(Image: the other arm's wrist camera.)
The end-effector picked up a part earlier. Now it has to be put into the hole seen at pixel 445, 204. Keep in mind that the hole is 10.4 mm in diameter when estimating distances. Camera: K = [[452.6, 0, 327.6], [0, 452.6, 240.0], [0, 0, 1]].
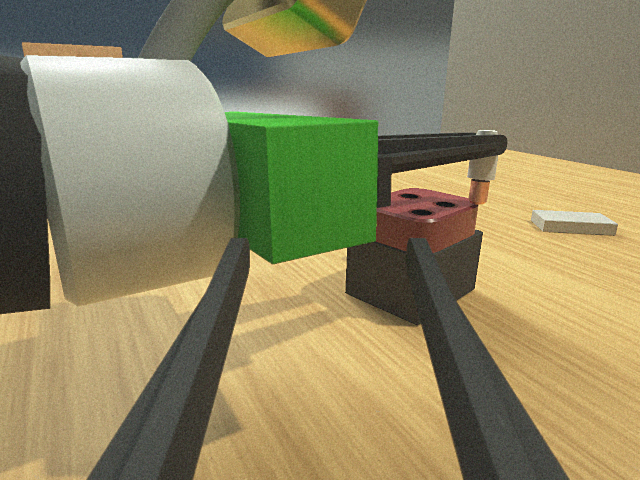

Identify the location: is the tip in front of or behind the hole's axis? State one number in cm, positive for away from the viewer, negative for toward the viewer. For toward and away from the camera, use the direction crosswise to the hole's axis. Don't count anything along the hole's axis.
0.7
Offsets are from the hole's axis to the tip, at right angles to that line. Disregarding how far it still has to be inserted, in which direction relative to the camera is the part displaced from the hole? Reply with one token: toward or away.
away
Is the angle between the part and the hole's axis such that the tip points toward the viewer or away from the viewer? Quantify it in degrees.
Toward, 3 degrees
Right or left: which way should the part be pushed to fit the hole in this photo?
It should be pushed to the left.
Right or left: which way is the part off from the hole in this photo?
It's off to the right.
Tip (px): (477, 203)
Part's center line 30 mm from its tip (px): (485, 147)
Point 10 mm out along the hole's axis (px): (447, 186)
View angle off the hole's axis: 75 degrees
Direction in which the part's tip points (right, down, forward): [-0.05, 0.95, 0.30]
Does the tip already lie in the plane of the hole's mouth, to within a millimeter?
Yes
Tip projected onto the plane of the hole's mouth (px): (477, 204)
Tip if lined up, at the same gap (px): (445, 203)
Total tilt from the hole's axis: 3 degrees
